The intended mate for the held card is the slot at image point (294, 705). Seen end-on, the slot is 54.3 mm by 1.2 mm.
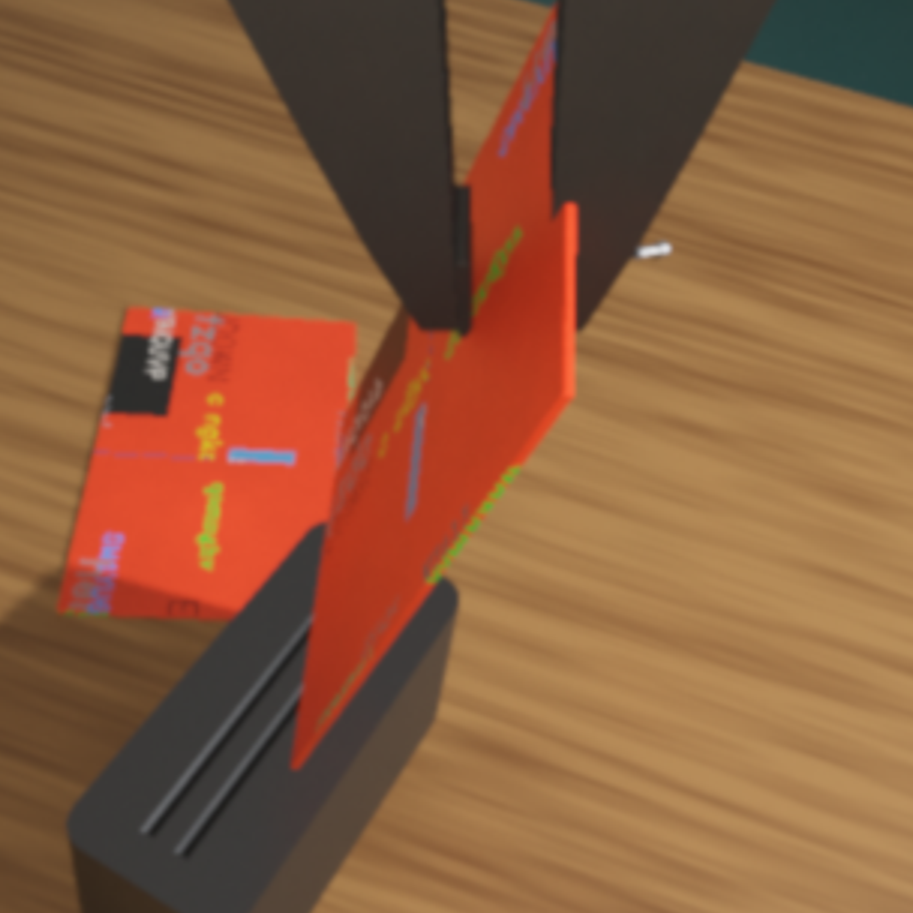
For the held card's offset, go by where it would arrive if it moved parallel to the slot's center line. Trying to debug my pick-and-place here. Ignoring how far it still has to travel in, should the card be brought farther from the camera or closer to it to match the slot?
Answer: Closer
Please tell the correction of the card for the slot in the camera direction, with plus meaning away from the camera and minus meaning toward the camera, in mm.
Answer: -1 mm
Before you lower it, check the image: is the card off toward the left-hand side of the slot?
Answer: No
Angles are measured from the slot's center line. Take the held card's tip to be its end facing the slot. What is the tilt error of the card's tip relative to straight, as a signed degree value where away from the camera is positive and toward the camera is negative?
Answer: +9°
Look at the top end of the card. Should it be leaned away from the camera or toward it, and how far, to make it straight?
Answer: Away from the camera, 9 degrees
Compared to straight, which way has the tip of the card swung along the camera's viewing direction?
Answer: Away from the camera
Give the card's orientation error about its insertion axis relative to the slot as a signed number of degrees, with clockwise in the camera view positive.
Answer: -27°
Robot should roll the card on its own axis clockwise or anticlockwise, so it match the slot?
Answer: clockwise
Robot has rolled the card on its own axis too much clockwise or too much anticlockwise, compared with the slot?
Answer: anticlockwise
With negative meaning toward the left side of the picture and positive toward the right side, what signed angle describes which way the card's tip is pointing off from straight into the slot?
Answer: -13°
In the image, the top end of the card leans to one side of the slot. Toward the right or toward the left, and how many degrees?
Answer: Toward the right, 13°
